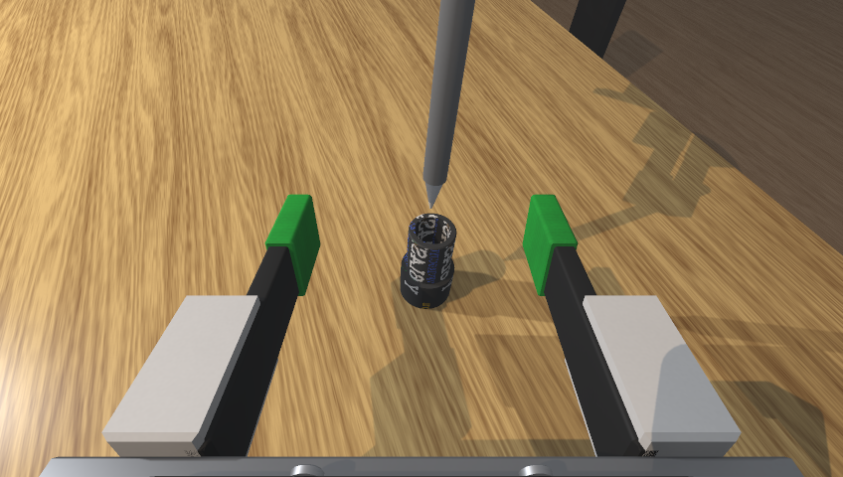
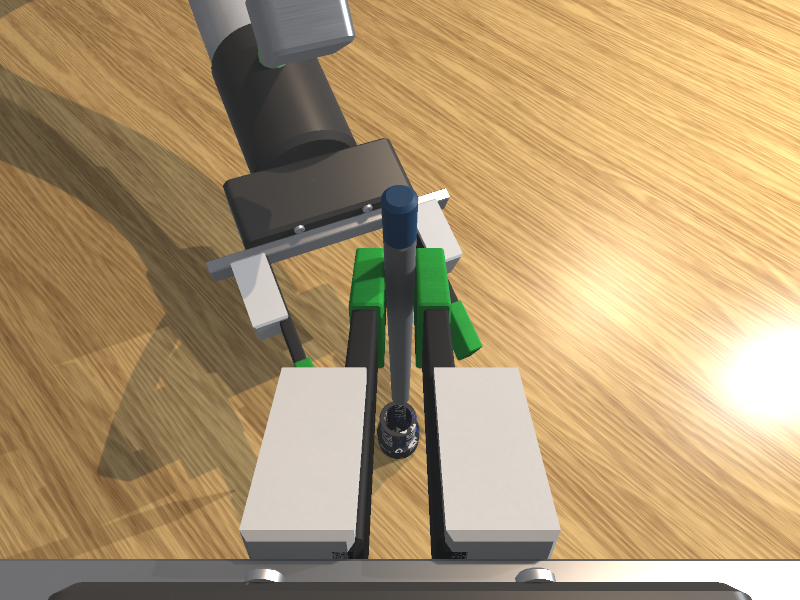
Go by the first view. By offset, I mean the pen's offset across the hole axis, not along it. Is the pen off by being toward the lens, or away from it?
Toward the lens, 1.5 mm.
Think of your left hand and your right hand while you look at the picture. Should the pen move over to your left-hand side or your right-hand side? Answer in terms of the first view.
It should move over to the right-hand side.
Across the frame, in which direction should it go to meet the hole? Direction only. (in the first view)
right
